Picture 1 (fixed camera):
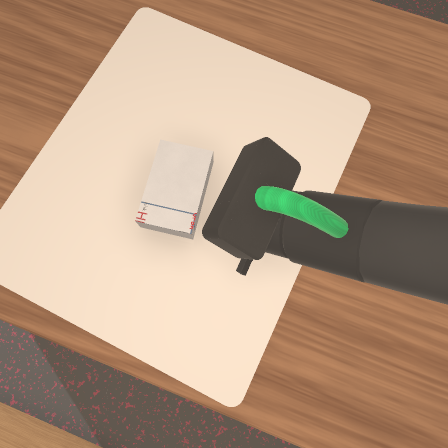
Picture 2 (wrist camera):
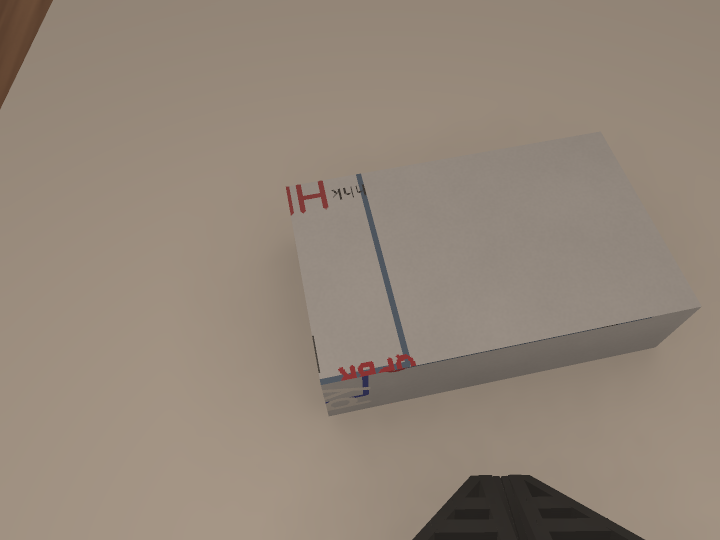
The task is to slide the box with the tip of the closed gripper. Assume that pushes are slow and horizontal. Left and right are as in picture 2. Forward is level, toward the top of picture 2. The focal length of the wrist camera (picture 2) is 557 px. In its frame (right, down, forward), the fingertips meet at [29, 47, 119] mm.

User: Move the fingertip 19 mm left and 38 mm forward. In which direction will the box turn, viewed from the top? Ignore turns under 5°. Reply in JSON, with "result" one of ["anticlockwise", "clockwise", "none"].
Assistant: {"result": "clockwise"}

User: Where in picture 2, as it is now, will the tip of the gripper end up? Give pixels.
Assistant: [403, 328]

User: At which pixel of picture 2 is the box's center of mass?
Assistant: [471, 267]

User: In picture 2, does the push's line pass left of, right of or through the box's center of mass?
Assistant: Left of it
